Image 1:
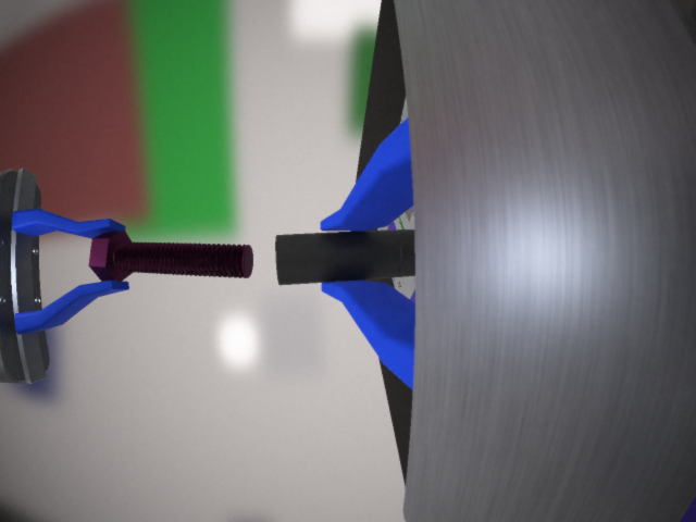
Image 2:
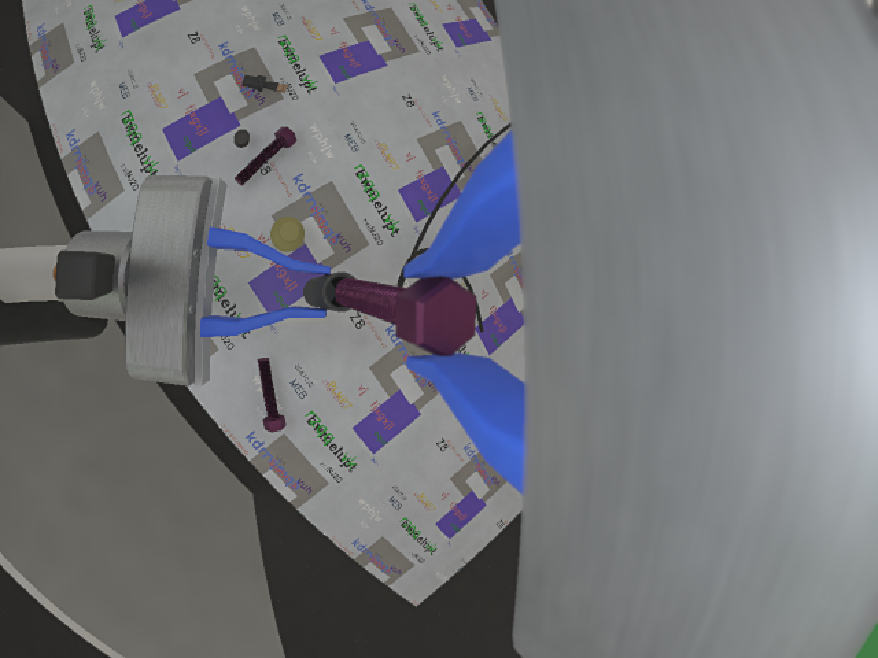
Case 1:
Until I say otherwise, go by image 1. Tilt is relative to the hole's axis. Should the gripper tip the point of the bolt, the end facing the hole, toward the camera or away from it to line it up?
Away from it
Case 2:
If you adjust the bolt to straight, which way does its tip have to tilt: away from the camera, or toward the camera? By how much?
Away from the camera, 7.3 degrees
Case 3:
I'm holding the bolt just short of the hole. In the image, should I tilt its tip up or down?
Up
